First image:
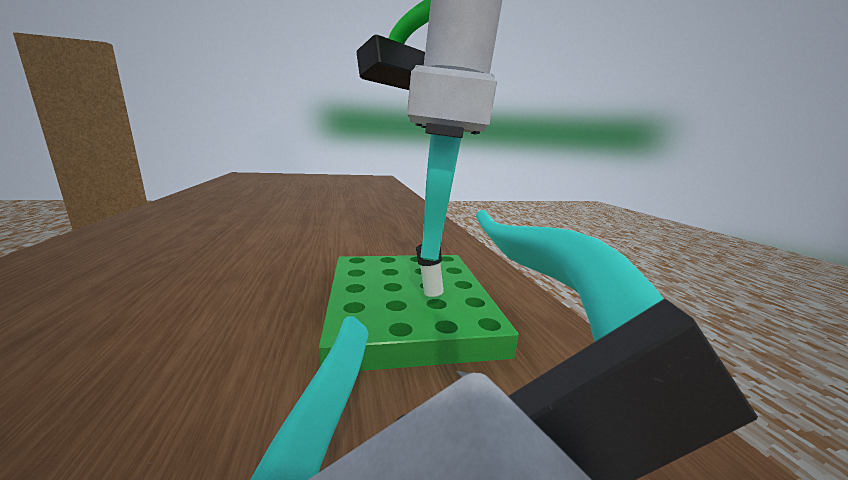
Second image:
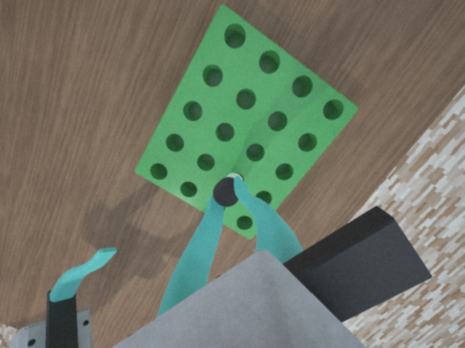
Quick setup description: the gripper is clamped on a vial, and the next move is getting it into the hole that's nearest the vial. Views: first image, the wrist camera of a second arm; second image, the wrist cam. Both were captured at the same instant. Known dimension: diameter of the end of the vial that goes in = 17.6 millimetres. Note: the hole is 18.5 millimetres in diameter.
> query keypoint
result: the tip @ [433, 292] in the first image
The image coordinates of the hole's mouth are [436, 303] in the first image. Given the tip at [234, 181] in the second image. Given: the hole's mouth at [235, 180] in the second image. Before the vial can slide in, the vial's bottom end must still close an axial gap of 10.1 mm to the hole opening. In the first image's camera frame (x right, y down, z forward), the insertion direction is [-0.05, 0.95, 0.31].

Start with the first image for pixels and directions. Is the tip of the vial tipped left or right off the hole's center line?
right
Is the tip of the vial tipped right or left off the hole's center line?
right
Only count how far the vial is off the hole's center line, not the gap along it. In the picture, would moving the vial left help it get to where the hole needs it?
No
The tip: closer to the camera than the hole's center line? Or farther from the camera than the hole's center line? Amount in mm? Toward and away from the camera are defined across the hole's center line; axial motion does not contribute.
1.3 mm farther
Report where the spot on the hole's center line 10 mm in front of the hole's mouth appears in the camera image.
[437, 293]
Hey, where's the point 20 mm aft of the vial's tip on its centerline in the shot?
[431, 272]
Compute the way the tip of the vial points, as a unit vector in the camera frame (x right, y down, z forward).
[0.12, 0.95, 0.29]
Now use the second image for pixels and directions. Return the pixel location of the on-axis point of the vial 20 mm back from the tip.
[231, 186]
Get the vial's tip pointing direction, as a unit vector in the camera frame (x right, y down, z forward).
[0.15, -0.16, 0.98]
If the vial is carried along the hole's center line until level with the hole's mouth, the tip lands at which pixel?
[234, 178]
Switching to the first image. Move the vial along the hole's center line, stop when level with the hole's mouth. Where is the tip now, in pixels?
[433, 302]
